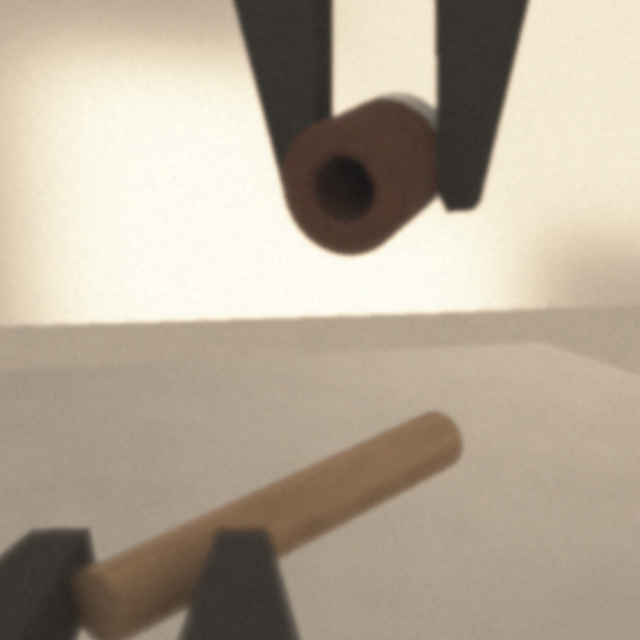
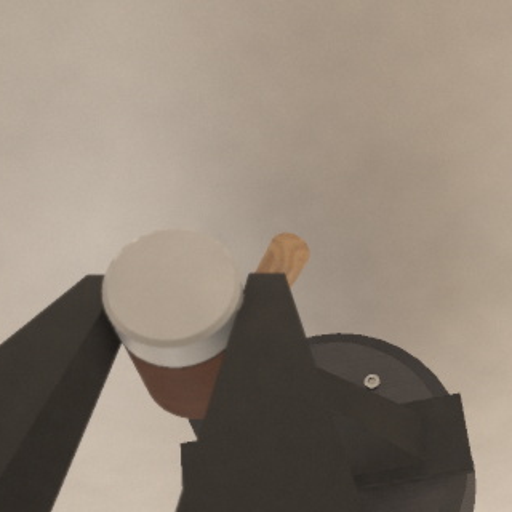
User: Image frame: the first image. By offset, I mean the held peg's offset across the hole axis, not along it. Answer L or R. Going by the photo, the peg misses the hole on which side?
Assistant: R
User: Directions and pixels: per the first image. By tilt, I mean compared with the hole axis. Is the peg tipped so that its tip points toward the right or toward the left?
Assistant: Its tip points toward the right.
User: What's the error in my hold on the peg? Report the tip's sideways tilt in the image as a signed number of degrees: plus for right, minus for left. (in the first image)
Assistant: 20°
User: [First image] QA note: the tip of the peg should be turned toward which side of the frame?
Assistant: Left
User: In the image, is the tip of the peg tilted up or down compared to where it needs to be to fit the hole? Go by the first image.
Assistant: down
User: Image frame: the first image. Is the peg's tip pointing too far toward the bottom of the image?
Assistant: Yes
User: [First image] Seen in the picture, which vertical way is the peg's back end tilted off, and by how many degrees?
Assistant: Up, 3°
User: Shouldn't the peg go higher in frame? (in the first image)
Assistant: Yes
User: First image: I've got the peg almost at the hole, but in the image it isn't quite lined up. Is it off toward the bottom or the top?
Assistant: bottom
